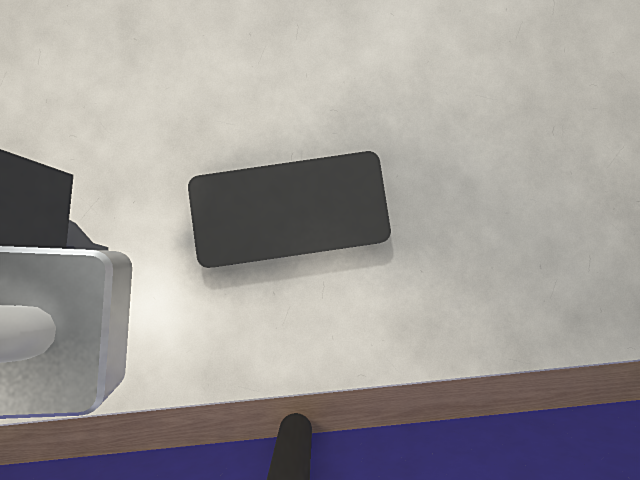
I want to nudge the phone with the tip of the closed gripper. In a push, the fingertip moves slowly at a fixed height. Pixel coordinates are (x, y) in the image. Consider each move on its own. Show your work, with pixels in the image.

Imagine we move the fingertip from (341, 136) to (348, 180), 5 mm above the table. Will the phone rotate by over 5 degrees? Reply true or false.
Center of mass: (289, 209)
Looking along the push, its line passes 53 mm left of the center of mass.
Pushing on the left turns it clockwise.
Answer: true

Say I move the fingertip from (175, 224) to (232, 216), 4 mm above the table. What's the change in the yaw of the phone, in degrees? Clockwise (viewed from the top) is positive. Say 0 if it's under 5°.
Center of mass: (289, 209)
Looking along the push, its line passes 2 mm left of the center of mass.
That leaves almost no lever to turn it.
Answer: 0
